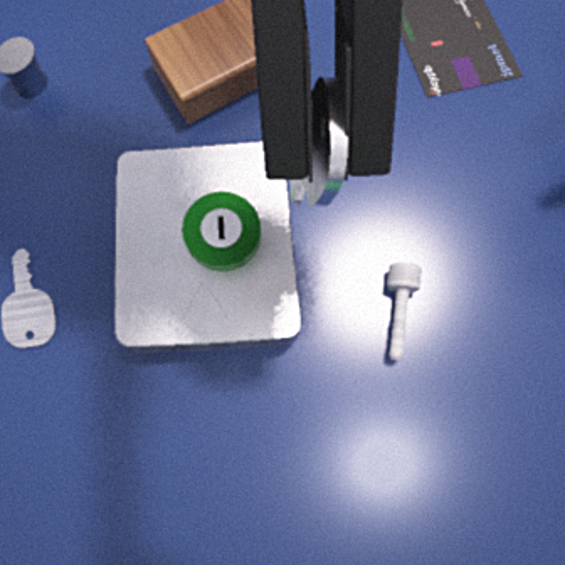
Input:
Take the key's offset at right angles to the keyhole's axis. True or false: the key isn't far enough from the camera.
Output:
True
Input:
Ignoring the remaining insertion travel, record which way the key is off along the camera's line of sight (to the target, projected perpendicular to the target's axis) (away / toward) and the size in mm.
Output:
Toward, 17.3 mm
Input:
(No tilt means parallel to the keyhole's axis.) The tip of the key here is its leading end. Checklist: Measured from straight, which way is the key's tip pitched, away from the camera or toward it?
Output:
The tip is pitched 2.8° away from the camera.
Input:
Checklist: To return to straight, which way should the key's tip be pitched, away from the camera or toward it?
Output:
The tip should be pitched 2.8° toward the camera.
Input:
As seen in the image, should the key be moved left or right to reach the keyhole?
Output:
Left
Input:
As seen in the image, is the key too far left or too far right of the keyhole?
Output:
Too far right
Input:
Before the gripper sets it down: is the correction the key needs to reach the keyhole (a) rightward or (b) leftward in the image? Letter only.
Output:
b
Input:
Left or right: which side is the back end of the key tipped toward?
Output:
Right
